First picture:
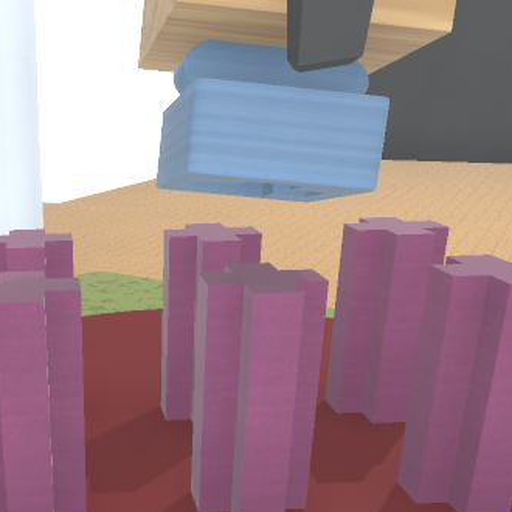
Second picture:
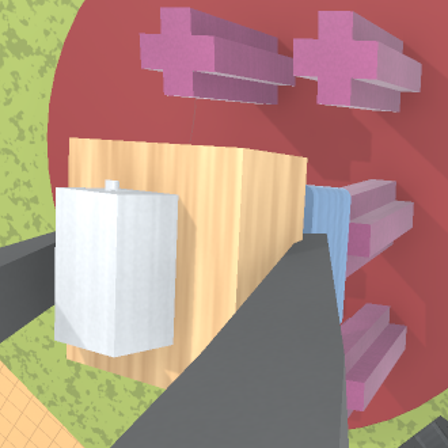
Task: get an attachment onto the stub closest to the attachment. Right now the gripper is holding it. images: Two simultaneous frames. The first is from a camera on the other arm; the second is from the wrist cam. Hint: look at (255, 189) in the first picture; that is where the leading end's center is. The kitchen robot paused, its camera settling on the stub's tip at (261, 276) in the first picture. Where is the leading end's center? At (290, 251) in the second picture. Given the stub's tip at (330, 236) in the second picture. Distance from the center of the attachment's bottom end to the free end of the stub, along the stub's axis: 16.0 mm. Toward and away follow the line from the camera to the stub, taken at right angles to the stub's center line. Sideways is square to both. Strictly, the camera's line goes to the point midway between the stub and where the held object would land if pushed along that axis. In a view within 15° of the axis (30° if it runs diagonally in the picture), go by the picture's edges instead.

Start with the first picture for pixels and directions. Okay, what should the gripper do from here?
Swing the attachment's rear end 3.3° to the left and 13.7° nearer to the camera, pivoting on its leading end. Shift the attachment 2.3 mm to the right and 3.9 mm nearer to the camera. Then slide it straight on.
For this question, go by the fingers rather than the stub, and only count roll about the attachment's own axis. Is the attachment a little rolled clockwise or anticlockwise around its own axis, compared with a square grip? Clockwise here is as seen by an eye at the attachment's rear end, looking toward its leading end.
Clockwise
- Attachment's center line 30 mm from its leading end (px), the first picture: (275, 22)
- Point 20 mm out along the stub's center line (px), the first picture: (269, 169)
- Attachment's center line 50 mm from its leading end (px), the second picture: (103, 269)
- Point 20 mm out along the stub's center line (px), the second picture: (299, 251)
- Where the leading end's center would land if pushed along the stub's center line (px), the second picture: (315, 239)
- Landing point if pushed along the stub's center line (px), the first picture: (250, 271)
